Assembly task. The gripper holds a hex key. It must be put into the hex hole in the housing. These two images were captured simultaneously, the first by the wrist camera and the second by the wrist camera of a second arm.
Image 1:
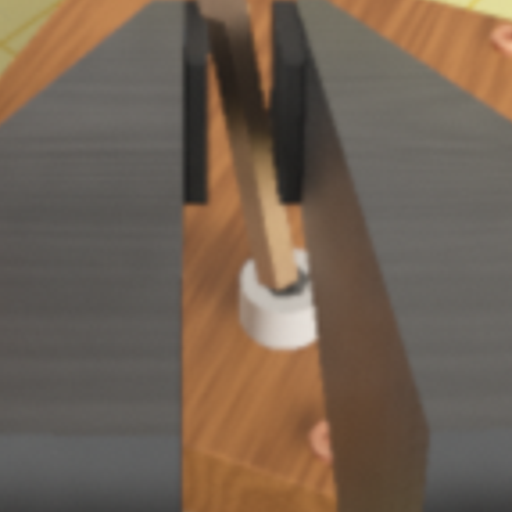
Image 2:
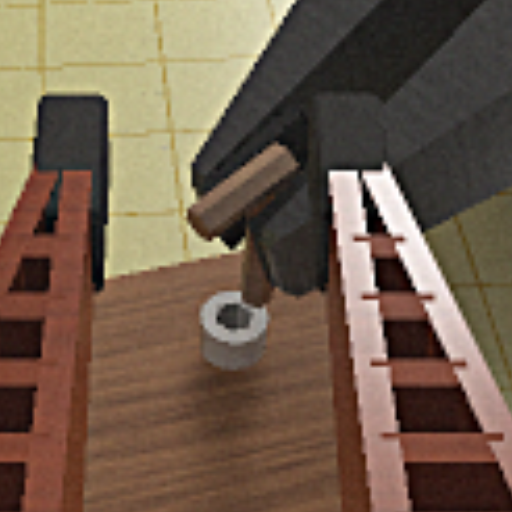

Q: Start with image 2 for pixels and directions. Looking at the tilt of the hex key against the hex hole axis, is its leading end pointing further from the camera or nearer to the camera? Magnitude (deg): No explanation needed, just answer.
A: Further, 15°
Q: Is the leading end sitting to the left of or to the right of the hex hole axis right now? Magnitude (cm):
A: Right, 0.26 cm
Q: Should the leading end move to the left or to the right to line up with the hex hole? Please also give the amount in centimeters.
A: Left, 0.26 cm
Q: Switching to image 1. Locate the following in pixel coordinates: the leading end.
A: [277, 277]
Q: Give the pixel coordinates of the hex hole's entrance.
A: [285, 280]
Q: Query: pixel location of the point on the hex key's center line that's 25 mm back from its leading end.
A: [234, 55]
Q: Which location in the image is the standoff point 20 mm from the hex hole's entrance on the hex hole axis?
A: [295, 131]
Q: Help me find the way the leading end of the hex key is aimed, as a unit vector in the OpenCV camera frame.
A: [0.19, 0.89, 0.41]
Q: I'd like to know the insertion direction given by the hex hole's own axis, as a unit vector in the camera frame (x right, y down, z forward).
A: [0.00, 0.82, 0.57]
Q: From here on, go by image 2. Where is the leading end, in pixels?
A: [255, 294]
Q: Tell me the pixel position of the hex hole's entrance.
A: [234, 316]
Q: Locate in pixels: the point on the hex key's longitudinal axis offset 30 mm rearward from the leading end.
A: [270, 178]
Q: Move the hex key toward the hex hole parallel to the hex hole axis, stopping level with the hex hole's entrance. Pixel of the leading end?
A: [254, 311]
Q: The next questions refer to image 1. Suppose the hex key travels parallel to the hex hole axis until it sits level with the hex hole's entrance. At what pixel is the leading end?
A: [276, 299]
